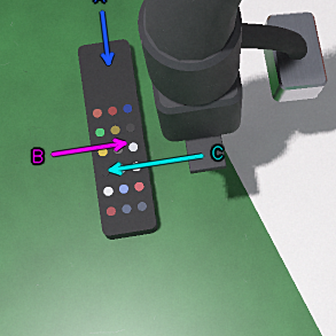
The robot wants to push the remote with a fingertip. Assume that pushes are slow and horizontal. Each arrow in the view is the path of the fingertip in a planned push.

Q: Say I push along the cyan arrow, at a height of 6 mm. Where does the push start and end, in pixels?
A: From (201, 155) to (110, 170)

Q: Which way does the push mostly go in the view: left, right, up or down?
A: left

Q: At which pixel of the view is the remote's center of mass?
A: (117, 138)

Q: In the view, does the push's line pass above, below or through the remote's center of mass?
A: Below it

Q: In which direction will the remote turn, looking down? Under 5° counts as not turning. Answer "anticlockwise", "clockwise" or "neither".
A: clockwise
